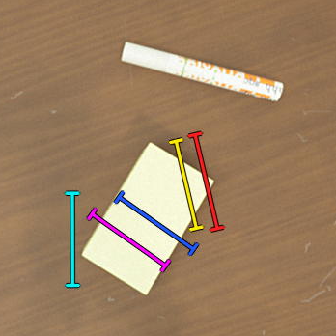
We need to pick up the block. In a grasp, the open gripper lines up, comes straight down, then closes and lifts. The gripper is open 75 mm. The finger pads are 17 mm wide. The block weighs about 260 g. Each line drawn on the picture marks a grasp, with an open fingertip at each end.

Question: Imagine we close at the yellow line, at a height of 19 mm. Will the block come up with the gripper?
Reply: No
